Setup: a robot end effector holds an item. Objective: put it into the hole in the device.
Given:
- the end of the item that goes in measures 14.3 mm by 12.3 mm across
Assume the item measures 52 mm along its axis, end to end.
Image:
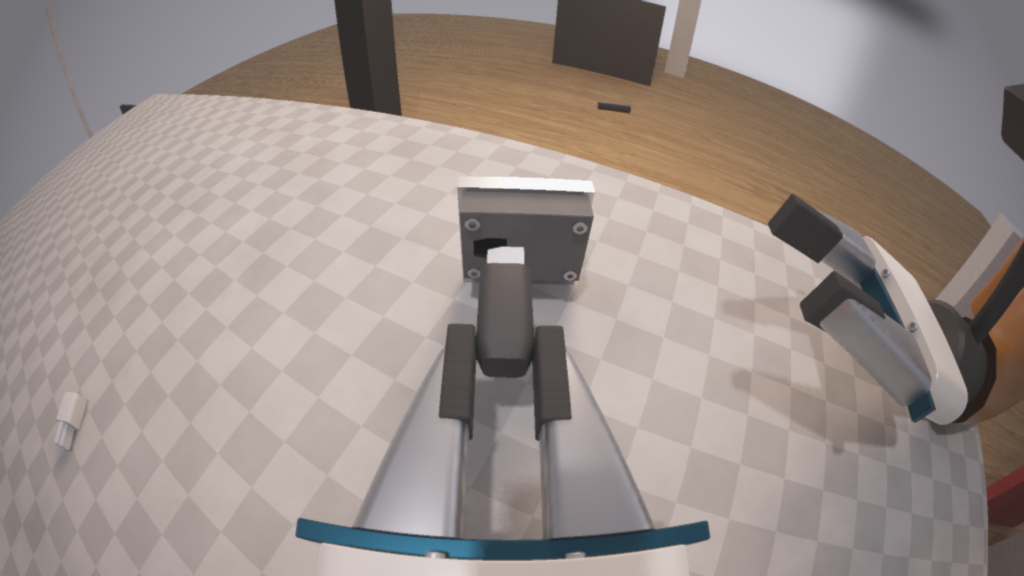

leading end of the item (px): (505, 257)
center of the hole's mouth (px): (490, 248)
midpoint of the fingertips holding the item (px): (504, 340)
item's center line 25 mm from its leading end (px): (505, 304)
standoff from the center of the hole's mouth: 13.0 mm
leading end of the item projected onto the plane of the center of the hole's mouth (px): (505, 237)

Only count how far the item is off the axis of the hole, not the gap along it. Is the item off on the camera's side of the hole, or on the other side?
the camera's side

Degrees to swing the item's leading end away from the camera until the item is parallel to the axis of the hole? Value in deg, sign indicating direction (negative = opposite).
0

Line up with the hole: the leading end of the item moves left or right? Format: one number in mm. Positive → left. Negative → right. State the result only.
6.7
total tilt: 0°
